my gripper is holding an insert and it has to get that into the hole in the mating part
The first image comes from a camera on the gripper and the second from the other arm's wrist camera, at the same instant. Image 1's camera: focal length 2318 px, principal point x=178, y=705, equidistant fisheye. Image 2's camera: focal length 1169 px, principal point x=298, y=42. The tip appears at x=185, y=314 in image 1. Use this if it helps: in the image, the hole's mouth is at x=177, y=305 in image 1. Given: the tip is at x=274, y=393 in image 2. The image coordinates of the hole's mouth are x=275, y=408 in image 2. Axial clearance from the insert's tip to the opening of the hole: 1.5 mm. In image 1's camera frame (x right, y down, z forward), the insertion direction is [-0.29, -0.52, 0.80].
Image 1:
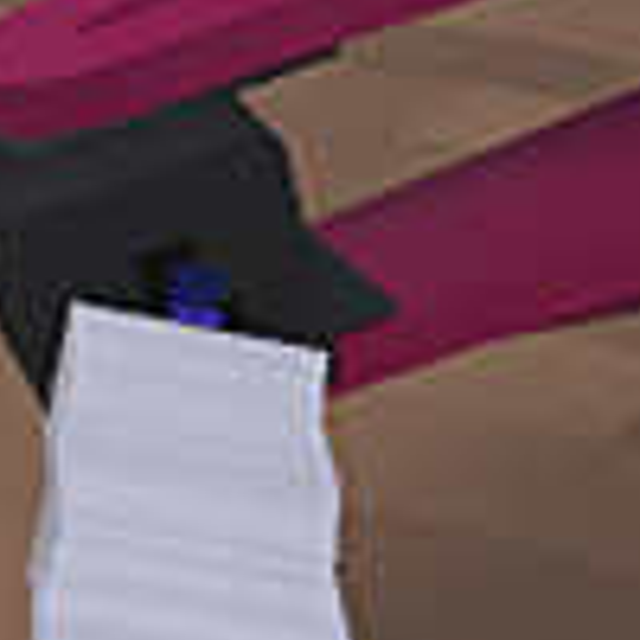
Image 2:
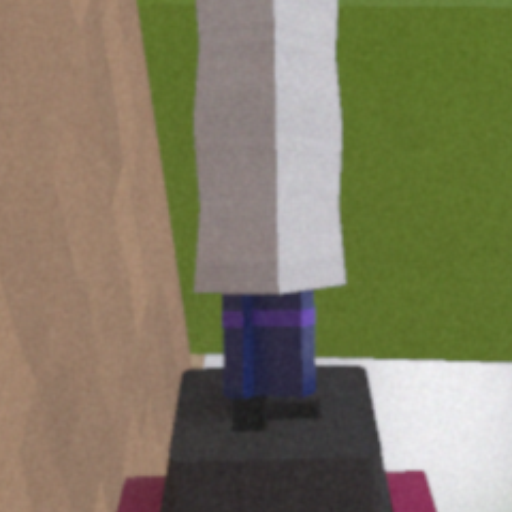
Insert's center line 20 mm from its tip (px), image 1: x=183, y=482
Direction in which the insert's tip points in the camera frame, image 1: [0.01, -0.61, 0.80]
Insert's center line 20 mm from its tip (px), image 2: x=271, y=177
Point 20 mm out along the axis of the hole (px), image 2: x=271, y=201
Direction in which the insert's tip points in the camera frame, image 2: [0.02, 0.99, -0.15]
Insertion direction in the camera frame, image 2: [0.01, 0.99, 0.16]
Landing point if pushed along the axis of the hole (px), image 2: x=274, y=409
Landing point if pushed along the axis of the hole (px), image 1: x=178, y=305
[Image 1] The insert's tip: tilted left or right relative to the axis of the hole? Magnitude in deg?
17° right
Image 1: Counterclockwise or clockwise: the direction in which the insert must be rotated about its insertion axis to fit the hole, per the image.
counterclockwise
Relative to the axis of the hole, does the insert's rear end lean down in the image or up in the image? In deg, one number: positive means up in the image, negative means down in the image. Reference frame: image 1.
-4
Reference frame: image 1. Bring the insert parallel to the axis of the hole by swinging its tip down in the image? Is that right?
Yes
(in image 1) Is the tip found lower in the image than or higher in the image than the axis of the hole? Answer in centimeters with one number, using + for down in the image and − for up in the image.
0.00
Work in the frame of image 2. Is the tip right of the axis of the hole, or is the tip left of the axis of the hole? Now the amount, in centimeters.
0.00 cm
